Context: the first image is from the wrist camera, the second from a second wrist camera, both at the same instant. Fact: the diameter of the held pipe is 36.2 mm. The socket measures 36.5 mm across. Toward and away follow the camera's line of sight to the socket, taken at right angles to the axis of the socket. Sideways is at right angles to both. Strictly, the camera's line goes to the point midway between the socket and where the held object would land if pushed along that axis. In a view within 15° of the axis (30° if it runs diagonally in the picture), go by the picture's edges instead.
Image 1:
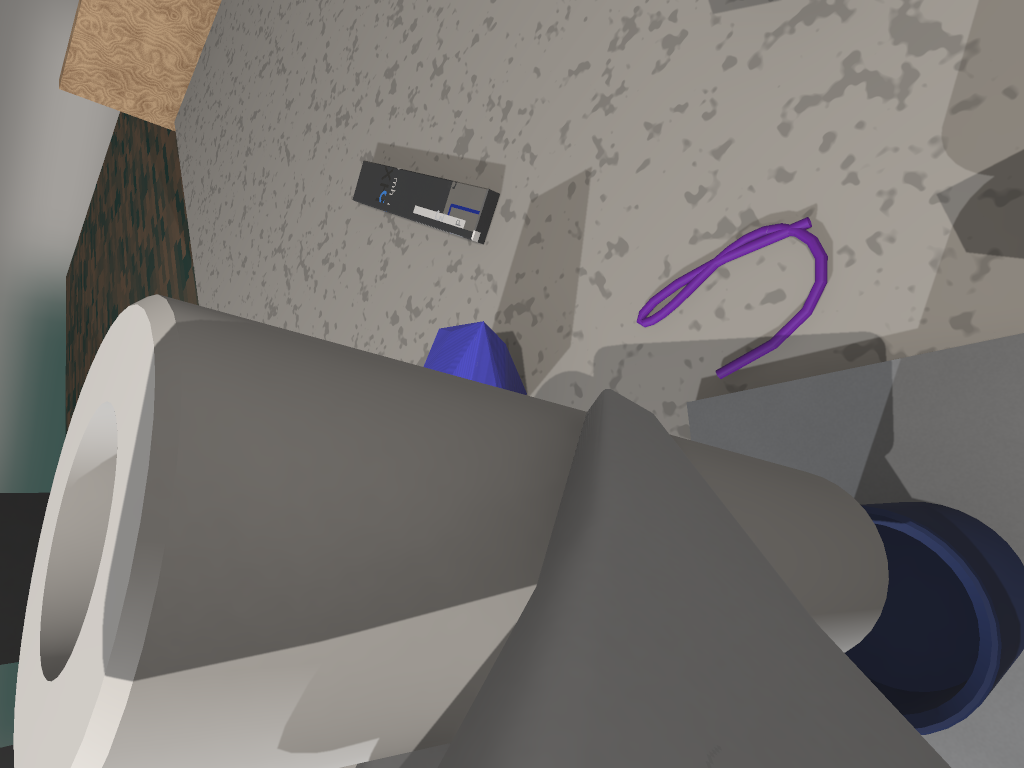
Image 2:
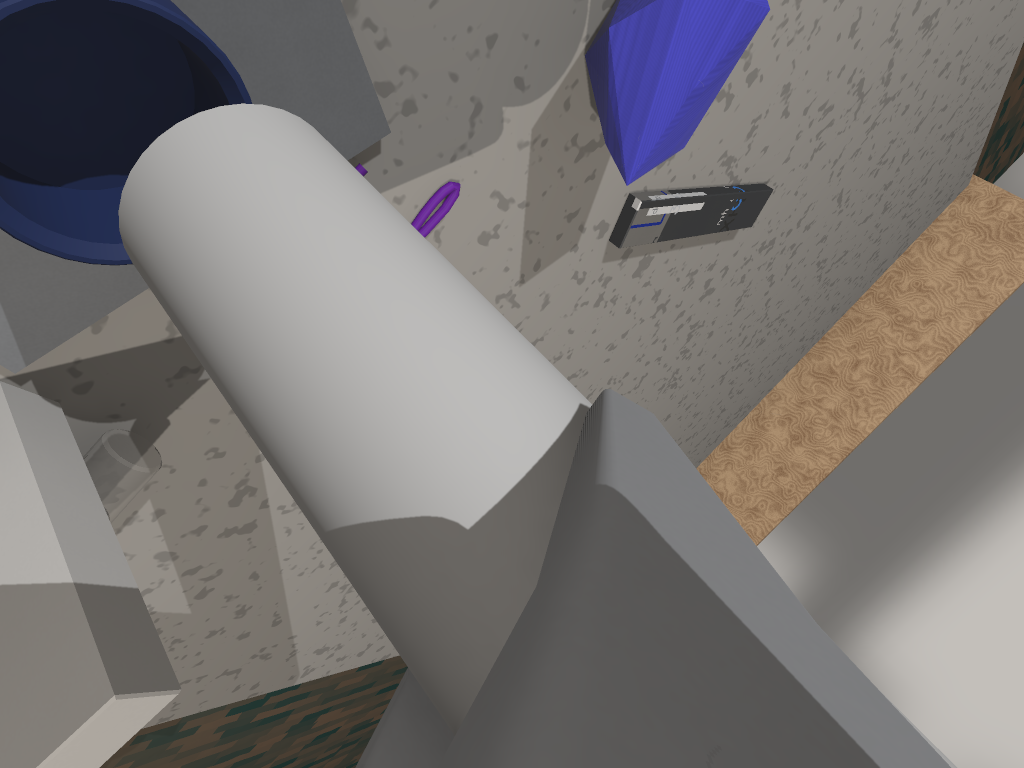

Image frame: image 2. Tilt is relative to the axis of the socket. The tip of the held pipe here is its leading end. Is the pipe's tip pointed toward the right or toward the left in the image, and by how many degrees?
Toward the left, 2°

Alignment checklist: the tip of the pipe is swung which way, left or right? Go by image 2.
left

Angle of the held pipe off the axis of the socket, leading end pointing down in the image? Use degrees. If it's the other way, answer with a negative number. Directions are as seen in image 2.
-5

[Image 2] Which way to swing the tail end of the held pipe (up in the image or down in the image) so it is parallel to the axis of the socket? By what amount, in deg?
up, 5 degrees

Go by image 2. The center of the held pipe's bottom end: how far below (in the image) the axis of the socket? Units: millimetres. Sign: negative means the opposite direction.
10

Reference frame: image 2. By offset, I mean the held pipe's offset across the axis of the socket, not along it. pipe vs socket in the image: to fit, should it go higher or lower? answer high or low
high

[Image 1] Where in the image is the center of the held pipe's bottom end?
(785, 561)

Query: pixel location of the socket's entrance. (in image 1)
(863, 616)

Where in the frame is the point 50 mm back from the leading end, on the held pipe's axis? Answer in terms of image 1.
(633, 555)

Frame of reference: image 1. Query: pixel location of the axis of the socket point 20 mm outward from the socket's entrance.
(826, 632)

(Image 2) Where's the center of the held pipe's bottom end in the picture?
(241, 212)

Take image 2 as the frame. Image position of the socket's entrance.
(121, 146)

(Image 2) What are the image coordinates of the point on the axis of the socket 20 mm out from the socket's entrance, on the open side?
(167, 211)

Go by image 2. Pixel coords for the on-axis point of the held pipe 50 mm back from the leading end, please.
(419, 424)

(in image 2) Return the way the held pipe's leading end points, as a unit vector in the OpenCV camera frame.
[-0.64, -0.67, 0.38]

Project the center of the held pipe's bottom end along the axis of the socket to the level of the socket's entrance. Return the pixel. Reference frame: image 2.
(211, 175)

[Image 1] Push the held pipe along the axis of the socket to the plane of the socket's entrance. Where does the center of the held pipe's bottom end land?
(809, 556)

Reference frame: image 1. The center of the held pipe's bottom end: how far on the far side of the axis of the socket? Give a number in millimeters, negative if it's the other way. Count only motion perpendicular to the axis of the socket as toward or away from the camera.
5

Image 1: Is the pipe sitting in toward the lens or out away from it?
out
